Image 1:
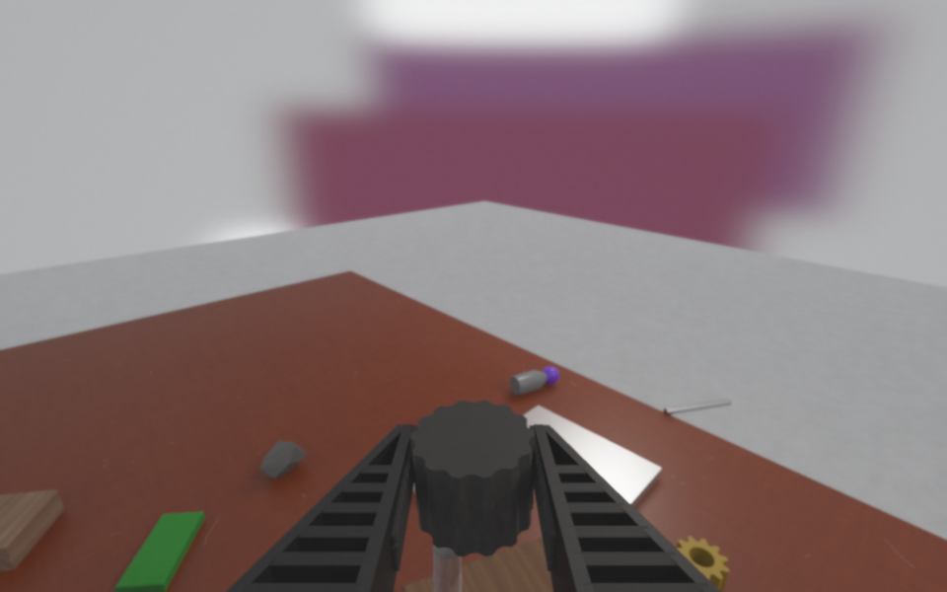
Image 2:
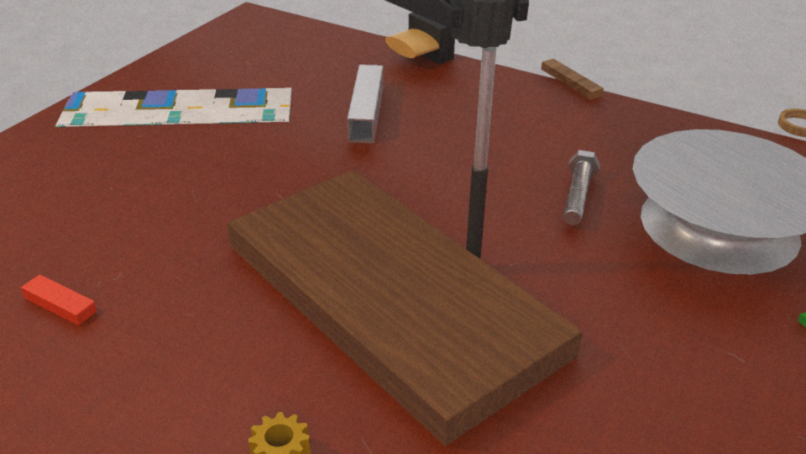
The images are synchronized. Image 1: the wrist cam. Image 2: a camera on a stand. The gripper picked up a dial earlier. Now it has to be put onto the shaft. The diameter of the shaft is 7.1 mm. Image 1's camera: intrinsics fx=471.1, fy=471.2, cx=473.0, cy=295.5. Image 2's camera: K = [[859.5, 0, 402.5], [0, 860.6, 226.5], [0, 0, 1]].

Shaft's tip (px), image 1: [447, 547]
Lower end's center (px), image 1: [475, 507]
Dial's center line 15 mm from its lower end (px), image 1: [473, 459]
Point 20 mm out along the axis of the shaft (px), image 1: [446, 484]
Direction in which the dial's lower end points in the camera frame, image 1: [0.03, 0.93, 0.35]
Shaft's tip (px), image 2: [489, 48]
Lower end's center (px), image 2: [480, 35]
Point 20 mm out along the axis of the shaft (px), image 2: [492, 10]
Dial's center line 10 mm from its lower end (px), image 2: [482, 16]
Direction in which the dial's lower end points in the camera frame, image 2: [-0.06, 0.81, 0.58]
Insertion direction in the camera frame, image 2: [-0.01, 0.80, 0.59]
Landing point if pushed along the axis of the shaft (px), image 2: [479, 53]
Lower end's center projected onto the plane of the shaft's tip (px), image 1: [474, 535]

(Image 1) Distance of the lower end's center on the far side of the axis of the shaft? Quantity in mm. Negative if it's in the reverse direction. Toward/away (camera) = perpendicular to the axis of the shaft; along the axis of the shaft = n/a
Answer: 3.5

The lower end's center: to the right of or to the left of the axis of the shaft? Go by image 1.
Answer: Right

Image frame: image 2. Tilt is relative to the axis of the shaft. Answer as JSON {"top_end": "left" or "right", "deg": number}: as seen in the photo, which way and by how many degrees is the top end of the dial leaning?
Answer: {"top_end": "right", "deg": 2}

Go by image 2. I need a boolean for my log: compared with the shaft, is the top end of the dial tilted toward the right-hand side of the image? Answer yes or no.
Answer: yes

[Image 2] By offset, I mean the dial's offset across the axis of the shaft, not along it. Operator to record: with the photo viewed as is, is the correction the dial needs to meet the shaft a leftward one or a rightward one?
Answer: Rightward

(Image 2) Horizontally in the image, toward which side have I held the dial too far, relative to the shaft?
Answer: The left.
